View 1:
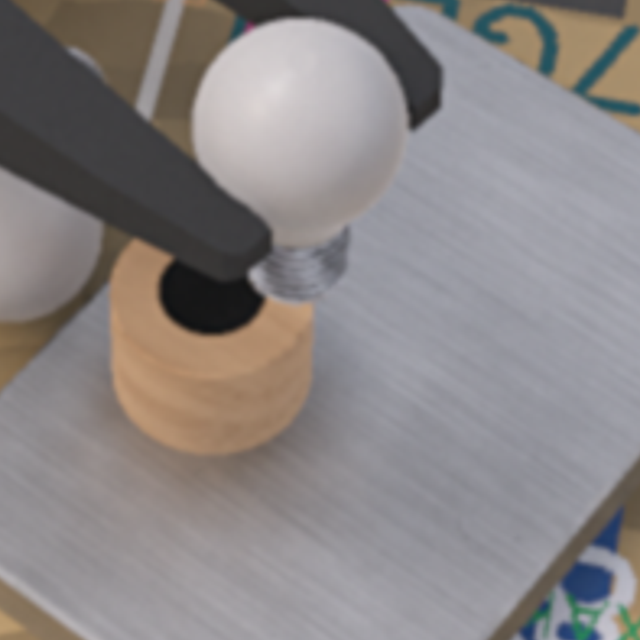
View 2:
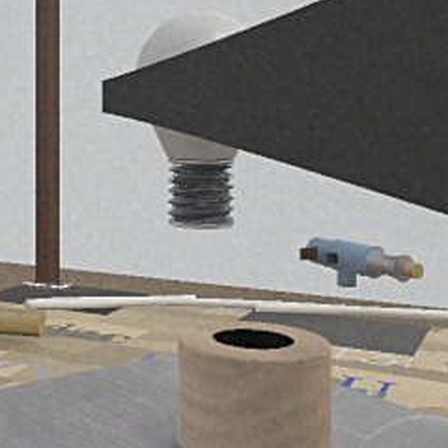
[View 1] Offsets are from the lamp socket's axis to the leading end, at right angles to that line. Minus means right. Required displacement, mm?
11.4 mm

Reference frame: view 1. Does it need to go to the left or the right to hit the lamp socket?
left

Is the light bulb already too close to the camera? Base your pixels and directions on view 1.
Yes
